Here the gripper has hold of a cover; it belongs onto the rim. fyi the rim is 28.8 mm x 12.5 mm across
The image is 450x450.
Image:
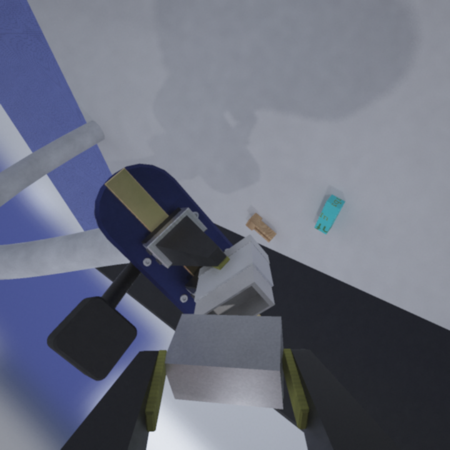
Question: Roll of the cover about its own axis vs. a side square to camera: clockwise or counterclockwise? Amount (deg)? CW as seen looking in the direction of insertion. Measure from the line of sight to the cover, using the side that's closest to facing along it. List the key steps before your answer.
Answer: Across its leading end, its midline runs from (187, 330) to (282, 334)
Square to the camera, that would run from (186, 322) to (281, 343)
So it's rolled about 15° counterclockwise
Answer: counterclockwise, 15°
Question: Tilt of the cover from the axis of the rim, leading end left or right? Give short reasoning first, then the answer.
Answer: Leading end at (233, 332)
10 mm back along its center line: (228, 357)
If it were straight, that would be at (232, 355)
The difference has a component of 4.6 px left
At about 3.21 px/mm, that's 4.6 / 3.21 = 1.4 mm
Its rear end leans asin(1.4 / 10) = 8° that way, so its leading end points right
Answer: right
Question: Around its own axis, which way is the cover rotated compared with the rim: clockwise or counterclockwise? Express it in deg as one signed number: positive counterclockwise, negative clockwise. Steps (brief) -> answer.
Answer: Across its leading end, its midline runs from (187, 330) to (282, 334)
Matched to the rim, that would run from (197, 348) to (273, 315)
So it's rolled about 31° clockwise
Answer: -31
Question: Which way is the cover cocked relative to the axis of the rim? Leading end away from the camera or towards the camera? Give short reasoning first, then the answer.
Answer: If it were straight, the cover would be seen about 43° from end-on
It's seen about 49° from end-on
Its rear end leans 49 - 43 = 6° away from the camera, so its leading end points towards the camera
Answer: towards
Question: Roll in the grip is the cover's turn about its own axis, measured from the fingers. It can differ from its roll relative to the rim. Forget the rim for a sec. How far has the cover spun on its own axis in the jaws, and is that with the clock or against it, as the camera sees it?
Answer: 9 degrees against the clock
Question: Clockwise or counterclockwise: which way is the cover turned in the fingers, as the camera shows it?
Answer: counterclockwise
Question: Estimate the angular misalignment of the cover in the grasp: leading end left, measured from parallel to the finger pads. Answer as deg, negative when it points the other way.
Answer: -11
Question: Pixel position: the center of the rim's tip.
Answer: (233, 313)
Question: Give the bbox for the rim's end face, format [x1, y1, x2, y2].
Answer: [192, 281, 274, 341]
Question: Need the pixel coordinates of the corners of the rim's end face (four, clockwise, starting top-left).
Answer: (192, 321), (254, 281), (274, 304), (213, 341)
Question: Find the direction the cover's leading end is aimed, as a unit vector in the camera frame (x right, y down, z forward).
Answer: [0.18, -0.48, 0.86]
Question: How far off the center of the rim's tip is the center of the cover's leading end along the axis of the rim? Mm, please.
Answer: 10.0 mm
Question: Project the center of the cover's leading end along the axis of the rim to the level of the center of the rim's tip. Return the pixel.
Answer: (233, 313)
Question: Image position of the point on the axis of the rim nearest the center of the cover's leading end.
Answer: (232, 332)
